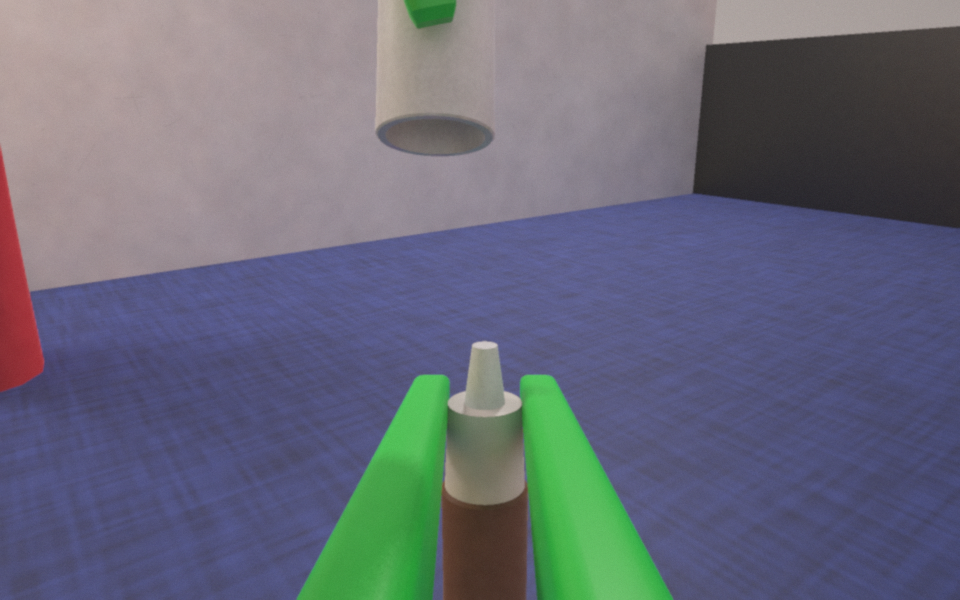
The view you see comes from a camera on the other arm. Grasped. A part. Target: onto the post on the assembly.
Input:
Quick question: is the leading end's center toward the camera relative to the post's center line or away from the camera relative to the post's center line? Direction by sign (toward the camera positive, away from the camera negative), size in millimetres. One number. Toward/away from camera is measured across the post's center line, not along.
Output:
2.0

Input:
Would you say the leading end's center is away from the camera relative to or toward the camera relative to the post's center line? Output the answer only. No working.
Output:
Toward

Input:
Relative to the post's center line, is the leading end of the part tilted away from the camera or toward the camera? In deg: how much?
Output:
Toward, 18.6°

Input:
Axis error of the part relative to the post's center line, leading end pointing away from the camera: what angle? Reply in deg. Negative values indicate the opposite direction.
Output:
-18.6
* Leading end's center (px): [435, 137]
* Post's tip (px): [484, 345]
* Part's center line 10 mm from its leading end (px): [436, 76]
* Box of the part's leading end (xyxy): [375, 114, 494, 157]
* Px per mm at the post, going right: 5.9
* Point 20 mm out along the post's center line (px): [484, 227]
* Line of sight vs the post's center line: 73.5°

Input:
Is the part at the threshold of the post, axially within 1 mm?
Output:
No
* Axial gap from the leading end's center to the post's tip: 34.1 mm
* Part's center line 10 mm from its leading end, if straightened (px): [434, 69]
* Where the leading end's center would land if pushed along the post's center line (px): [438, 349]
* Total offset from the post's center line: 8.0 mm
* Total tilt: 18.6°
